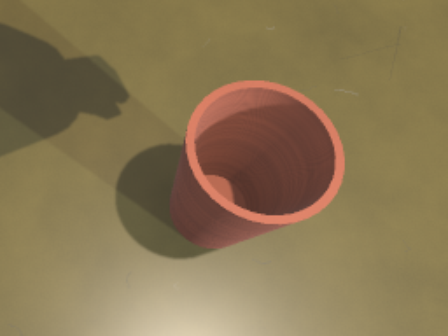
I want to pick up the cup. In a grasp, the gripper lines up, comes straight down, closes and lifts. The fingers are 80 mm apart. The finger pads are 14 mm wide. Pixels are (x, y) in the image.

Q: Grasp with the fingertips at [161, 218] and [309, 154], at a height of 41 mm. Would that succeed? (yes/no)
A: yes
